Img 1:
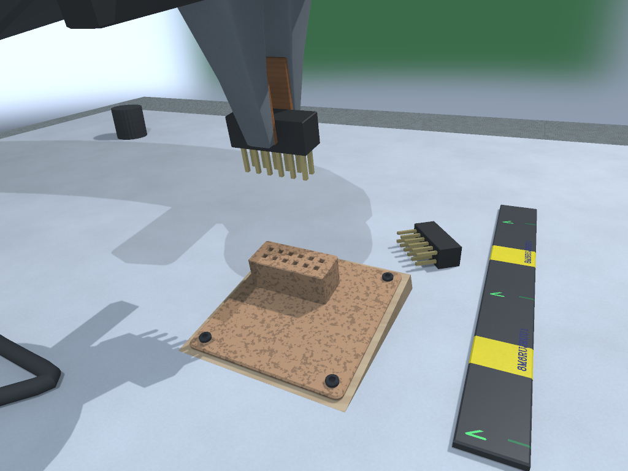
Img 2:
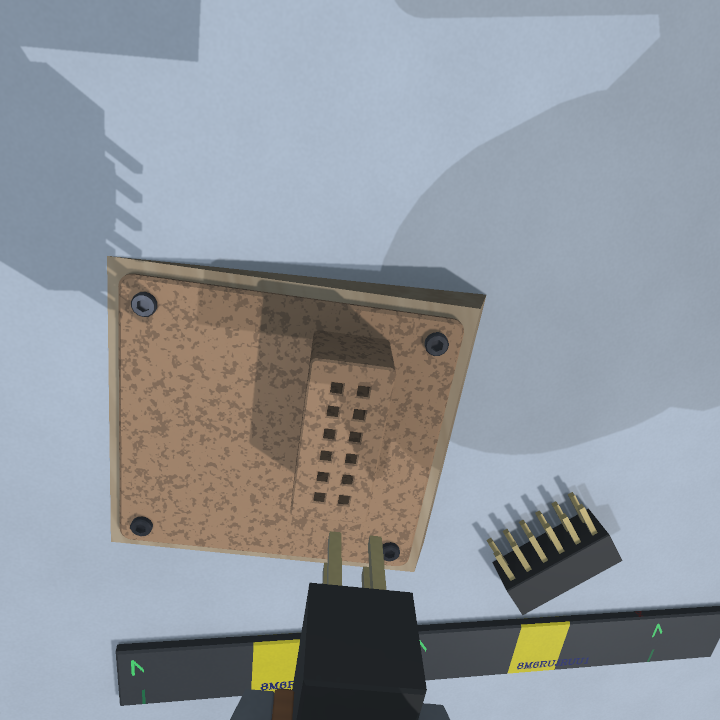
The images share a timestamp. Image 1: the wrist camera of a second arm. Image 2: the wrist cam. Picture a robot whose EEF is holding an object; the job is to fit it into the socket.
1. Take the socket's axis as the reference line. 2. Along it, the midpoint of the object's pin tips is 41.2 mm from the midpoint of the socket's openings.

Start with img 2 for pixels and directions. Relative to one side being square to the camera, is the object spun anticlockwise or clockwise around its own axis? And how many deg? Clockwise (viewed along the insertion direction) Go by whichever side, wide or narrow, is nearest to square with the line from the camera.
8 degrees clockwise
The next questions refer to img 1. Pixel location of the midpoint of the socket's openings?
x=292, y=258
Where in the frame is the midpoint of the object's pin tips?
x=279, y=172
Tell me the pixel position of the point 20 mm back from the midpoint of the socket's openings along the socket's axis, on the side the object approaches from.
x=286, y=219
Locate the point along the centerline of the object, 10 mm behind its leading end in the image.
x=275, y=147
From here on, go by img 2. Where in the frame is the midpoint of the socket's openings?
x=340, y=447
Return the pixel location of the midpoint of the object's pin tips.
x=340, y=612
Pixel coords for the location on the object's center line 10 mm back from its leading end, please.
x=340, y=679
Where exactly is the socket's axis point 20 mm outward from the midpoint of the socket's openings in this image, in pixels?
x=340, y=512
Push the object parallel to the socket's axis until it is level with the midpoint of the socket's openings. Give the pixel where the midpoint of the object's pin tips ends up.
x=340, y=447
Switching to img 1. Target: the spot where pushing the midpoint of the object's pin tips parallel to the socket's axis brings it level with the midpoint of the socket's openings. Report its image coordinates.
x=292, y=258
